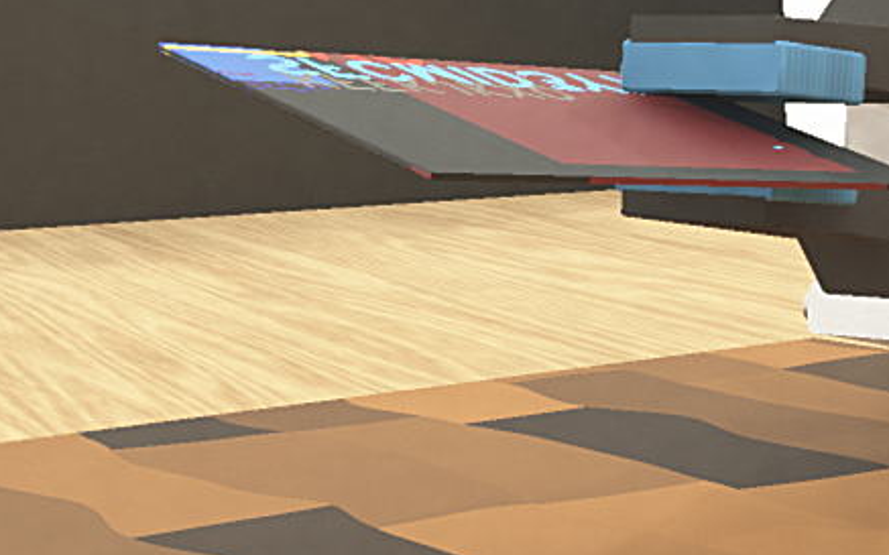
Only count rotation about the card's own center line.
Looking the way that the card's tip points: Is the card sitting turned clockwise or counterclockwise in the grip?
Counterclockwise
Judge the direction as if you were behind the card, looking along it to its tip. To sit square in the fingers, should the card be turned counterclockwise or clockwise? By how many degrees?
Clockwise, 15 deg
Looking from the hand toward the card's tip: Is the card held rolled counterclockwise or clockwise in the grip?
Counterclockwise
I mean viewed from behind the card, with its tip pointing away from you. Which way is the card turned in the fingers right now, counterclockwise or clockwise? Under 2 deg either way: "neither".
Counterclockwise
